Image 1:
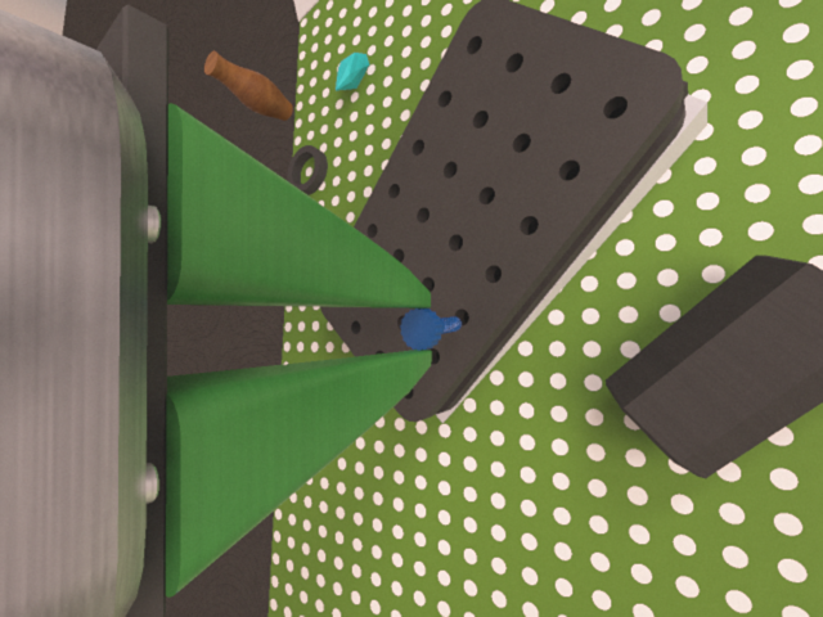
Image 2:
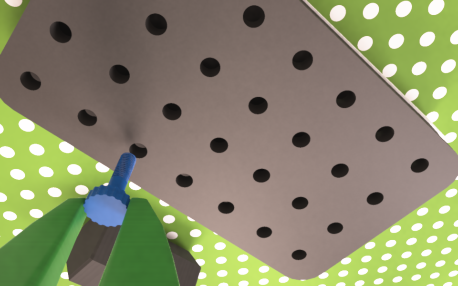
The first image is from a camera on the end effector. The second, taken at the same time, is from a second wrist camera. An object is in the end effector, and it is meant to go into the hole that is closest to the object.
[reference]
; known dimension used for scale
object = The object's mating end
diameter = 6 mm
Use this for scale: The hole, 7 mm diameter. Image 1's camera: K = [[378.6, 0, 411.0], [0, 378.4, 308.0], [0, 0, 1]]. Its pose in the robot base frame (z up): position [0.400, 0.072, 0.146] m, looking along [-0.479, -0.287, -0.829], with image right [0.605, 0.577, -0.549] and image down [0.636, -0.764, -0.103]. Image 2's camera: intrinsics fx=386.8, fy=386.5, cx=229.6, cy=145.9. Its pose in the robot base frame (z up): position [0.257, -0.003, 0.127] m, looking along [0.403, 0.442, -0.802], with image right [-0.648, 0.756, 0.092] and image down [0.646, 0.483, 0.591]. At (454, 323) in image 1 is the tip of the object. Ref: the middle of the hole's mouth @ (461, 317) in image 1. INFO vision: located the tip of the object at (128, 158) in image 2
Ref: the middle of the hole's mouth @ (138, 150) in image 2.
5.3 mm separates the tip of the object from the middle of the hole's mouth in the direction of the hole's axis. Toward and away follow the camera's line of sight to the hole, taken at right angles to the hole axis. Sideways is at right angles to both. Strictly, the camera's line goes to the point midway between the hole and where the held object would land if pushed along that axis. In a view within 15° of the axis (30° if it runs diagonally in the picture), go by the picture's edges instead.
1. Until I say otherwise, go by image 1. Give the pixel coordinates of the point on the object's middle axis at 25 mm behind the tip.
(421, 329)
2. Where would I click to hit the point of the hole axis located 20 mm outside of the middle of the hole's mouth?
(433, 317)
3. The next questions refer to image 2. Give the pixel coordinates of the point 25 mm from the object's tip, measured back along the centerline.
(108, 206)
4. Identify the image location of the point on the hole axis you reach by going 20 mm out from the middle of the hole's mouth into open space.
(126, 182)
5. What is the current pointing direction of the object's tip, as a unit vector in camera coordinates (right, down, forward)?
[0.05, -0.59, 0.81]
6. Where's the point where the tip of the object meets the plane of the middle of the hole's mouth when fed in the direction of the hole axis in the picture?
(131, 150)
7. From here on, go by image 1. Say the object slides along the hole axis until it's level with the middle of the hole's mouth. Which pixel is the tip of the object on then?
(461, 323)
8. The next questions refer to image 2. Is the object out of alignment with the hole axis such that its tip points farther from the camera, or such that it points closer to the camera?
closer
